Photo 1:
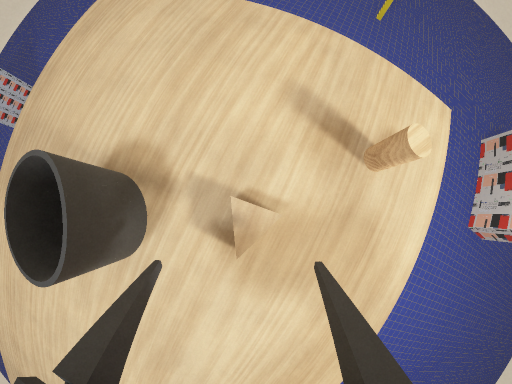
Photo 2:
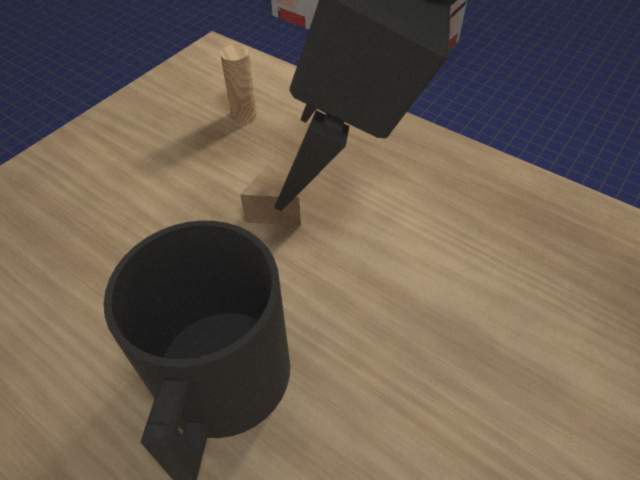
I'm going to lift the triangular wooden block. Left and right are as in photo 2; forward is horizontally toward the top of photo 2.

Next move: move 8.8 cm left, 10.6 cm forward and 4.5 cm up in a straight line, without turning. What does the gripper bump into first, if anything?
Nothing
